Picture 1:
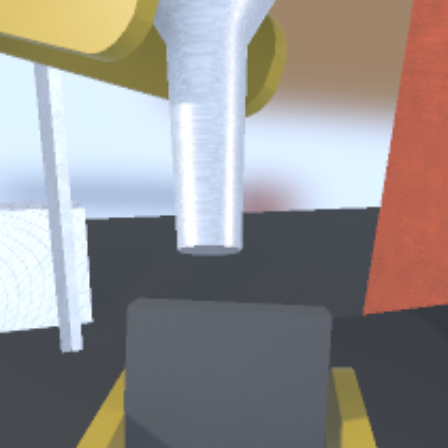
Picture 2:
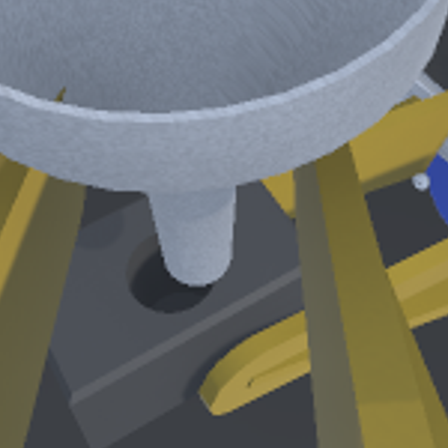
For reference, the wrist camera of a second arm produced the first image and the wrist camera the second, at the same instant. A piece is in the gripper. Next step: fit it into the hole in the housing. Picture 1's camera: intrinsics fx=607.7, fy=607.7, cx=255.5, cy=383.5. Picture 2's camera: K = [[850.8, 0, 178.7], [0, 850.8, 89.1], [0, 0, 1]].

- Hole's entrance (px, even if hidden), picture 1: (236,310)
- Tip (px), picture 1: (209,250)
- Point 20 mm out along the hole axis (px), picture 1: (242,194)
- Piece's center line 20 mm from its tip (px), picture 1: (208,130)
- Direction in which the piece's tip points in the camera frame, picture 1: [0.01, 1.00, 0.06]
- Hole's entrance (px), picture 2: (171,270)
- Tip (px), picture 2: (197,254)
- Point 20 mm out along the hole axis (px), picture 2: (159,208)
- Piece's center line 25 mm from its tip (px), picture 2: (190,173)
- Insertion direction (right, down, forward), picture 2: [0.09, 0.64, 0.76]
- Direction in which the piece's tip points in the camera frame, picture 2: [0.05, 0.60, 0.80]
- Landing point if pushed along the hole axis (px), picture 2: (201,282)
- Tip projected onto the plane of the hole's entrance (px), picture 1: (206,307)

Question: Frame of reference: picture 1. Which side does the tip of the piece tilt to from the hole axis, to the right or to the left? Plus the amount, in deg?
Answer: Right, 4°

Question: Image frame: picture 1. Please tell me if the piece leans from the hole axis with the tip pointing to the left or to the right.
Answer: Right

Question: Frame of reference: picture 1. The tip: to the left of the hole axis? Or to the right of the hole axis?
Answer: Left

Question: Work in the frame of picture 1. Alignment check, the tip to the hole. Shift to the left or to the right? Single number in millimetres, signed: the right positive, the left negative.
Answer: 5

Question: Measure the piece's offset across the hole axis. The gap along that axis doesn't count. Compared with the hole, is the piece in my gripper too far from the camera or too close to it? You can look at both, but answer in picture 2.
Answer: It's too close to the camera.

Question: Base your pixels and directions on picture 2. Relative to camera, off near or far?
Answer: Near
